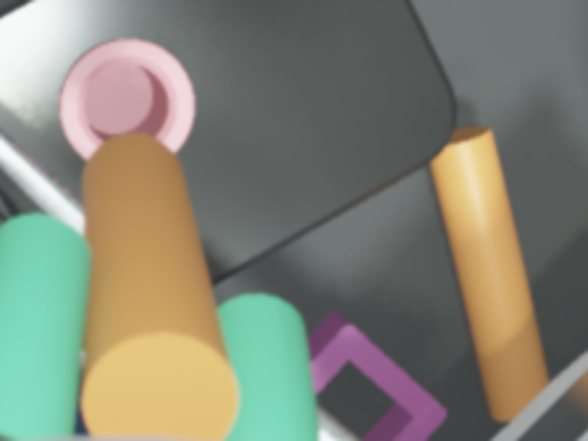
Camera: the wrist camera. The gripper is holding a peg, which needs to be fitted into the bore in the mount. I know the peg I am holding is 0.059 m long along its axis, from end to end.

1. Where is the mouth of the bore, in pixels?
[127, 106]
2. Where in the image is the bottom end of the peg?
[132, 181]
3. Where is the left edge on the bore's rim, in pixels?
[84, 107]
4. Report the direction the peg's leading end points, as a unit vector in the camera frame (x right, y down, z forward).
[-0.07, -0.31, 0.95]
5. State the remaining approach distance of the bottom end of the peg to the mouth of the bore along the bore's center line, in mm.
Can't tell exactly when looking along the axis: about 19 to 39 mm. A look from the side would help.
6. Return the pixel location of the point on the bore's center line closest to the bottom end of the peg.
[150, 125]
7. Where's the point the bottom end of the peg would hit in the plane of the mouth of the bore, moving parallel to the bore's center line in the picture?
[112, 153]
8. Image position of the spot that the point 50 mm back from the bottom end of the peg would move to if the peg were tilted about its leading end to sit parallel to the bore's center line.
[188, 260]
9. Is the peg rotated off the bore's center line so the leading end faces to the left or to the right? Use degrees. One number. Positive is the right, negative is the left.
3
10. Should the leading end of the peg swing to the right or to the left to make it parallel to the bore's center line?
Left
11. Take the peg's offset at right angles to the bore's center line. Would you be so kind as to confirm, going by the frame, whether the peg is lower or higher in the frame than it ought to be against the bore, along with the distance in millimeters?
Lower, 7 mm
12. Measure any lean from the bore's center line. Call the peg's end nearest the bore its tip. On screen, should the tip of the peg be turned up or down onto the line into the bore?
down
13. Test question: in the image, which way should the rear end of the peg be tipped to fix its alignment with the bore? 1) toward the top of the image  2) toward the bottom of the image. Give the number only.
1
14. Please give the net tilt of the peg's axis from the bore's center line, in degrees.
11 degrees
